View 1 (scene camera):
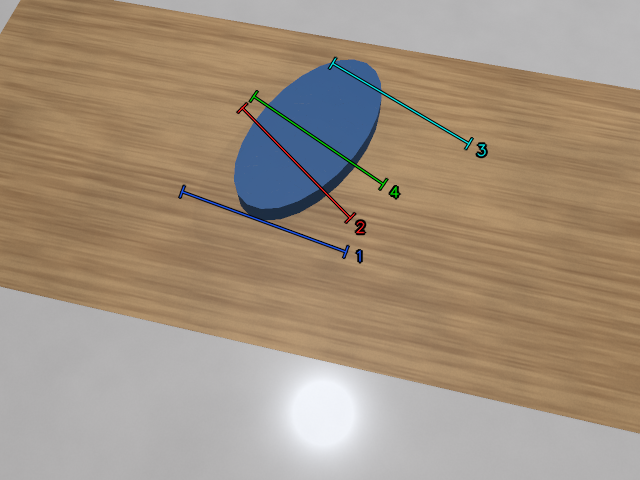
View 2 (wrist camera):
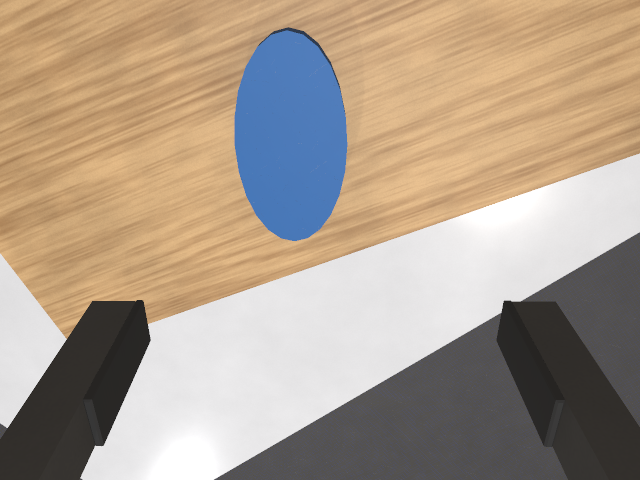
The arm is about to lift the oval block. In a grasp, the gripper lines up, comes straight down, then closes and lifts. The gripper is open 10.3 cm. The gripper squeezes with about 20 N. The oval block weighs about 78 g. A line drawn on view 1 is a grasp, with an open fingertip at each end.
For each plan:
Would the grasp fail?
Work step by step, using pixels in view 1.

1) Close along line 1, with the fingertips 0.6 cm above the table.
Open fingertips: (182, 191) and (345, 251)
Way in: clear.
The fingers overlap it by 0.8 cm from their tips.
They meet a corner or a slope.
That's too steep for friction to hold.
Answer: Yes
